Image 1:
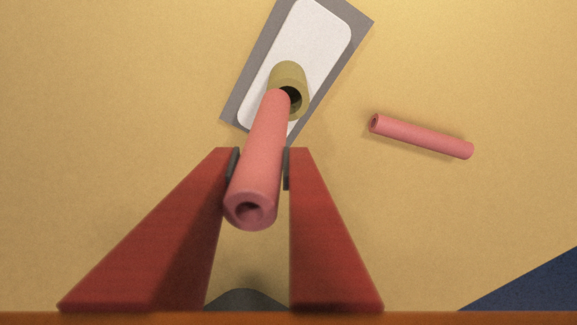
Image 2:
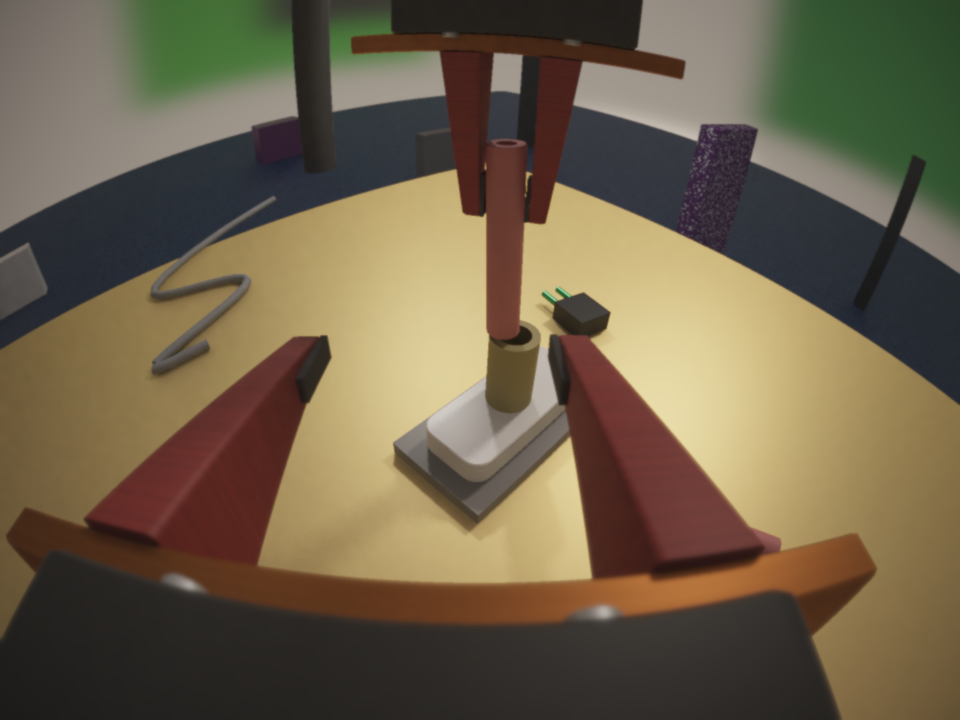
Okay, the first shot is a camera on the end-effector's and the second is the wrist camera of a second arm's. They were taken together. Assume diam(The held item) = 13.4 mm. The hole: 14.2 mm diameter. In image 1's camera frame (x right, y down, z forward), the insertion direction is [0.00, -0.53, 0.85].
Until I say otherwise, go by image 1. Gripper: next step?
Tilt the held item's back end 3 deg right, pivoting on its tip. Shift the held item 5.1 mm right and 0.6 mm to the near side. Then push it straight in.
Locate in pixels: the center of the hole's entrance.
(287, 100)
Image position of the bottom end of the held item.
(276, 102)
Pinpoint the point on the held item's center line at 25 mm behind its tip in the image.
(270, 124)
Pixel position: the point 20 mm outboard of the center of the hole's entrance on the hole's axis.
(287, 117)
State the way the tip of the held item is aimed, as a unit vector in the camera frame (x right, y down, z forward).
[0.05, -0.53, 0.85]
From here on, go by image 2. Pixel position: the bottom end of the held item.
(502, 329)
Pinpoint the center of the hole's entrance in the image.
(515, 334)
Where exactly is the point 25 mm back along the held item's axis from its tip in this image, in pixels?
(504, 275)
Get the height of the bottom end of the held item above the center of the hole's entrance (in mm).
1.8
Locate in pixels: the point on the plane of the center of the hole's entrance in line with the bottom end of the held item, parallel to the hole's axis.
(502, 332)
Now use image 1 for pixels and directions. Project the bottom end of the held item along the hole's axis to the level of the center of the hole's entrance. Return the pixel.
(276, 101)
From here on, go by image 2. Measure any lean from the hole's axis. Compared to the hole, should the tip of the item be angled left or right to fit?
Left.
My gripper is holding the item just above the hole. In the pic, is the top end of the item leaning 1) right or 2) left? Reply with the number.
2
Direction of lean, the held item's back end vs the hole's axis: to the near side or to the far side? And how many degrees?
0 deg
